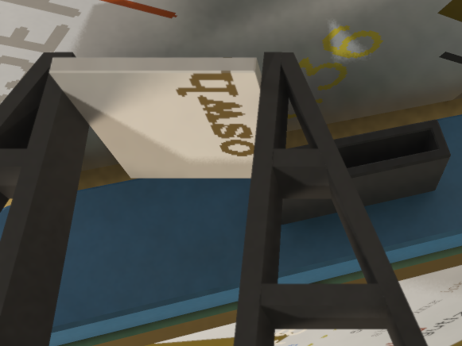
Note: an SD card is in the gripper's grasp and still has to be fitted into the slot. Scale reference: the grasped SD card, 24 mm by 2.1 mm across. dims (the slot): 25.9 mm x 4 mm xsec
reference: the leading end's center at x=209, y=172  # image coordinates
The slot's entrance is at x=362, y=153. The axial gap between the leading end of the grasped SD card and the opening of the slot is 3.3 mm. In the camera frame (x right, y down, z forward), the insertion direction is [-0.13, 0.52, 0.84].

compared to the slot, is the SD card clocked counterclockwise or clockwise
clockwise
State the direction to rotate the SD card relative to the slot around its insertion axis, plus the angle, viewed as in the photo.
counterclockwise, 16°
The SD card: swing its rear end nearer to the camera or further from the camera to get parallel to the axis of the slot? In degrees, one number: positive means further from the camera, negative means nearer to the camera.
3
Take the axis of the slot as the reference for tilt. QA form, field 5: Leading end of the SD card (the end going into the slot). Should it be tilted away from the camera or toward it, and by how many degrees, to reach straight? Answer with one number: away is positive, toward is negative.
-3°
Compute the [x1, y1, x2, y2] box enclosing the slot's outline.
[284, 128, 438, 179]
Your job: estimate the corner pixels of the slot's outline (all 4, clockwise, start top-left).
x=284, y=158, x=431, y=128, x=438, y=148, x=289, y=179
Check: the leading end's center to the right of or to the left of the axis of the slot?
Left
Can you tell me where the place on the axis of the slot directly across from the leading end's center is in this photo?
x=365, y=143
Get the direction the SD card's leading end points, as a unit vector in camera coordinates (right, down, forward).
[0.00, 0.47, 0.88]
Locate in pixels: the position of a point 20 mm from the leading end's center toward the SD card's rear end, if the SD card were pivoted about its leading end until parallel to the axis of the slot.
x=198, y=105
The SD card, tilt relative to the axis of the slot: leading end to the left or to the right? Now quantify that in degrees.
Right, 7°
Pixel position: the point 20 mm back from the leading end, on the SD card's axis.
x=178, y=112
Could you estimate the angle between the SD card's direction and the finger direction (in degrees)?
90°
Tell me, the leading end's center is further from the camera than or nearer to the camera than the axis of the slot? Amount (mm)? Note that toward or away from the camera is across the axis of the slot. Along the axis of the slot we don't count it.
Nearer, 6.1 mm
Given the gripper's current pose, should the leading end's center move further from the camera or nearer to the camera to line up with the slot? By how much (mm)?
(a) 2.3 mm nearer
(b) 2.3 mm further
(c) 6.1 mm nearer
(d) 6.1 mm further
d
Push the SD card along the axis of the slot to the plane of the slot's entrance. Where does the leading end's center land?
x=211, y=181
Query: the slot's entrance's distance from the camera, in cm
12.3 cm
